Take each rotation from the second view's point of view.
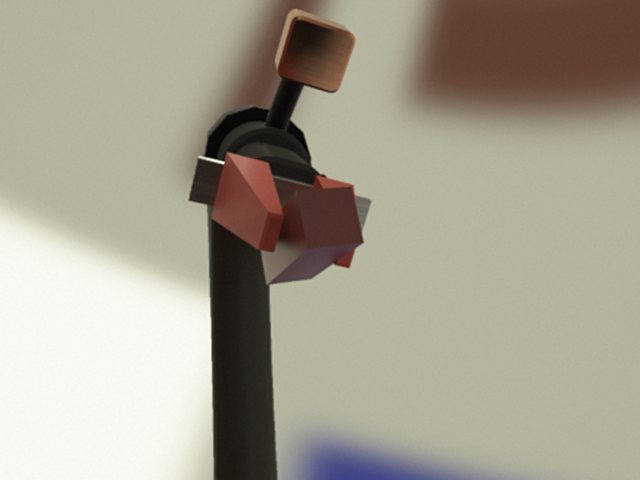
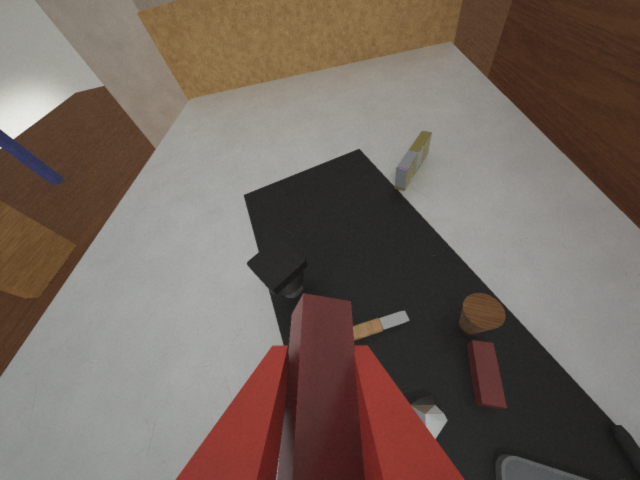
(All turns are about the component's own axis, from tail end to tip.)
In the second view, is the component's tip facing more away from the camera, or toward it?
away

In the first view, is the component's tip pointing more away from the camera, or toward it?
toward

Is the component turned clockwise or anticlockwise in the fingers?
clockwise
